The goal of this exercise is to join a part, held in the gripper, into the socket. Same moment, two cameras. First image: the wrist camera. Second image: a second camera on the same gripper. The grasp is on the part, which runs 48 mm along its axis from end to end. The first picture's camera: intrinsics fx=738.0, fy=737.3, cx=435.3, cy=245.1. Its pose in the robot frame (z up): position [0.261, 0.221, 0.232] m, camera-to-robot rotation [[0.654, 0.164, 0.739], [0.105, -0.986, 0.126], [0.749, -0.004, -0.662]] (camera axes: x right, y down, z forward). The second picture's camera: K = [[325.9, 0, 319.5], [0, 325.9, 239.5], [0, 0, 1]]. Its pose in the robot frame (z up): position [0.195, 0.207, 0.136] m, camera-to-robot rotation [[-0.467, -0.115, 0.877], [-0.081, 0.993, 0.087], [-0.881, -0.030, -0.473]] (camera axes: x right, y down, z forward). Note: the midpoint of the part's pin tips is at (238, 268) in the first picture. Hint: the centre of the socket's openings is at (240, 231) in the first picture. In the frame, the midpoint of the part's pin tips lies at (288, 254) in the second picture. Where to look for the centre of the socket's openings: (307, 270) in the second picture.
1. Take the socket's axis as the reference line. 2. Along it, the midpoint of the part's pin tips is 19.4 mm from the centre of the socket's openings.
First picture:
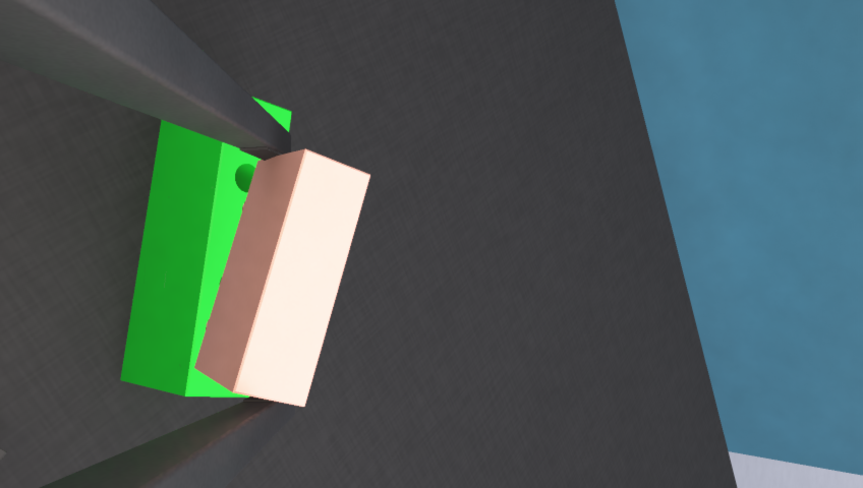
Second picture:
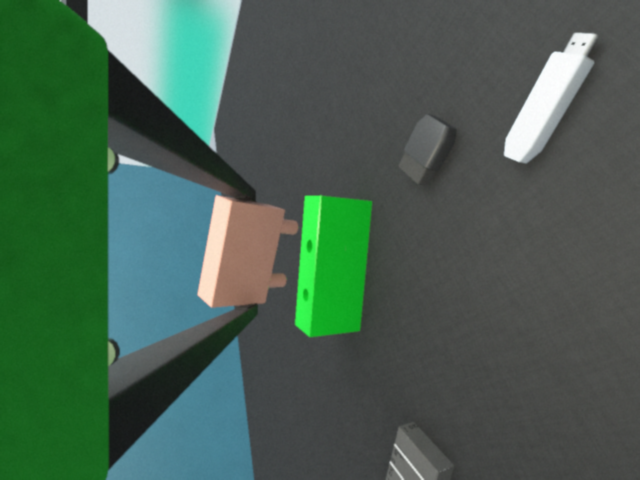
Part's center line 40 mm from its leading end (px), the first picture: (291, 276)
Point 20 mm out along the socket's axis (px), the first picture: (280, 229)
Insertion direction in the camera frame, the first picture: [-0.75, 0.00, 0.66]
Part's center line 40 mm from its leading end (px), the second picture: (228, 251)
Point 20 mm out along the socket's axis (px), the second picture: (279, 271)
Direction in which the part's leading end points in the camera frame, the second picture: [0.71, 0.07, 0.70]
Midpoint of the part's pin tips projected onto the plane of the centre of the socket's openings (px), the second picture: (317, 254)
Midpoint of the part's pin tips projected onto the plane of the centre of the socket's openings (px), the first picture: (200, 267)
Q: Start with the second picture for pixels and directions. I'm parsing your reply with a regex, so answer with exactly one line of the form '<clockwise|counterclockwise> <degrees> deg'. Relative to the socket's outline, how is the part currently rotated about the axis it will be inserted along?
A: clockwise 7 deg
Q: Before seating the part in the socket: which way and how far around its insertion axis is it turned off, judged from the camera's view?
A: clockwise 7°
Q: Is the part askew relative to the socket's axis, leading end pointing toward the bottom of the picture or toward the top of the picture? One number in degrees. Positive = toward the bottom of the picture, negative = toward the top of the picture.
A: 1
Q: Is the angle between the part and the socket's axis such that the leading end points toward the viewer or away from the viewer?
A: Away
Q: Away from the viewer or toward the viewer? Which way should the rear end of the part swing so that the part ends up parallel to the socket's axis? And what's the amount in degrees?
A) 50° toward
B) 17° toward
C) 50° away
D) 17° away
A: D
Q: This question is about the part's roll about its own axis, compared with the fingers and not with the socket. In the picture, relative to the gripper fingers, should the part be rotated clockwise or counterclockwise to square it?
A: It should be rotated counterclockwise.
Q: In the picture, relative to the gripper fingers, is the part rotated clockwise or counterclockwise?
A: It's rotated clockwise.
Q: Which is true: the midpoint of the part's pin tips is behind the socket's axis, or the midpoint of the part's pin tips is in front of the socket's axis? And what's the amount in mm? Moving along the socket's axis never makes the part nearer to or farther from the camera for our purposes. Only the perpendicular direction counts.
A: In front, 13.6 mm
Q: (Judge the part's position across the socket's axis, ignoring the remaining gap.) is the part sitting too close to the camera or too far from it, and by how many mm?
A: too close to the camera, 13.6 mm
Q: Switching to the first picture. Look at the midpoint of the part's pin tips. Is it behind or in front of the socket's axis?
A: In front
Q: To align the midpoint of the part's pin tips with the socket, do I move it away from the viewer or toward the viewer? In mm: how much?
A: Away, 13.4 mm
